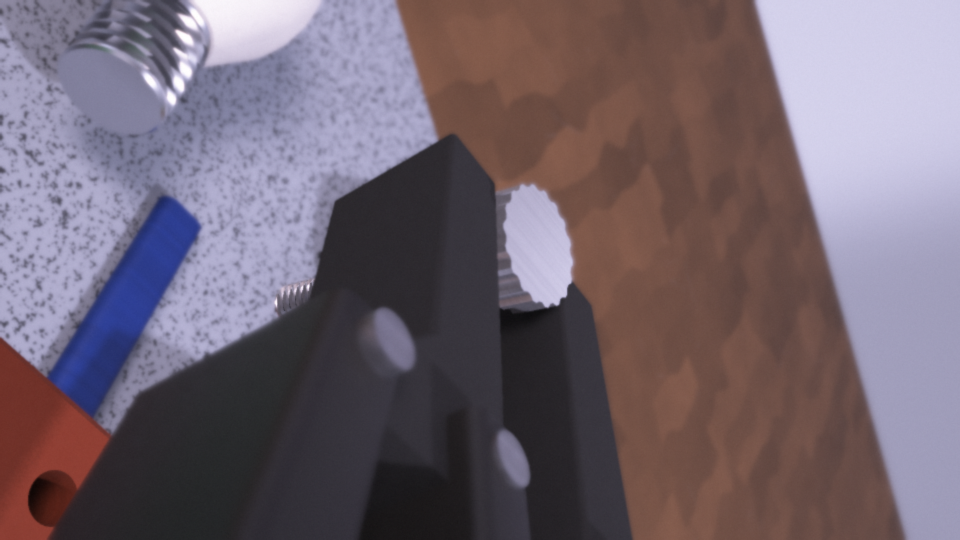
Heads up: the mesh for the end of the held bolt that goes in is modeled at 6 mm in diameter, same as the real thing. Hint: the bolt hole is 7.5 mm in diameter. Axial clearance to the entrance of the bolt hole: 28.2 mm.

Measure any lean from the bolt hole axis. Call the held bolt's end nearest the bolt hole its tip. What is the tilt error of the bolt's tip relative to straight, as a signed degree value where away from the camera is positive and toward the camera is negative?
+3°

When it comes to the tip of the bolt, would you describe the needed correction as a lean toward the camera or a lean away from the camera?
Toward

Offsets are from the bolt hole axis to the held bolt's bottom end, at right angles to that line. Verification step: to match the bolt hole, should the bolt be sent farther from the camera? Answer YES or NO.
NO

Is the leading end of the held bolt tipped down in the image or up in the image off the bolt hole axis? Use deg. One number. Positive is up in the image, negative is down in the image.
-1

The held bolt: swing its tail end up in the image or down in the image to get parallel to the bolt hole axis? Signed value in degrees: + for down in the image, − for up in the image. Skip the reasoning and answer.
1

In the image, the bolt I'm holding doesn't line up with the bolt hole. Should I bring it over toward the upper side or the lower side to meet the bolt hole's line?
lower

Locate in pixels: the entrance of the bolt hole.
[53, 498]

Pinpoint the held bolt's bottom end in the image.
[289, 305]

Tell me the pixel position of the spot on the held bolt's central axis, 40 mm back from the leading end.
[532, 246]

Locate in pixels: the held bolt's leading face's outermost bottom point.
[292, 326]

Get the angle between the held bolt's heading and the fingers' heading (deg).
72°

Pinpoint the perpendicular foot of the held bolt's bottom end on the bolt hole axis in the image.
[197, 484]

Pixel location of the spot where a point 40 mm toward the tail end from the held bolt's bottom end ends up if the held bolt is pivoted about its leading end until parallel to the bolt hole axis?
[542, 250]

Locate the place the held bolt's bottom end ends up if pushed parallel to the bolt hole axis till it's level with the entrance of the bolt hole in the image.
[154, 335]
